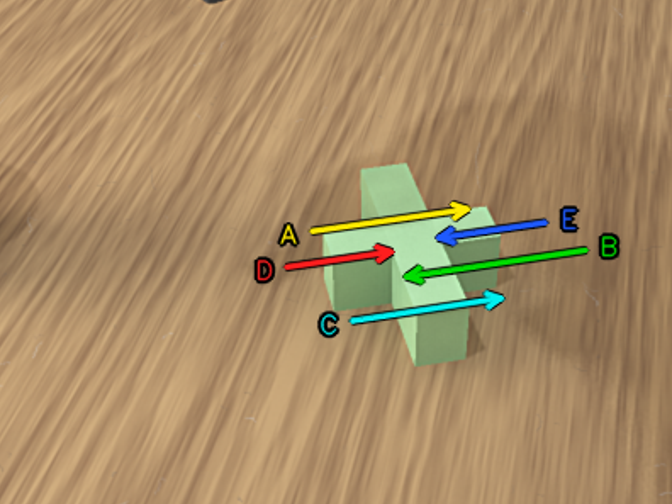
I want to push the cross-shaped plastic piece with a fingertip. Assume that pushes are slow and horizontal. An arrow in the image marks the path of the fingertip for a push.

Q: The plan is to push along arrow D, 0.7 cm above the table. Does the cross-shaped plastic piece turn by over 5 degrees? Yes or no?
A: Yes
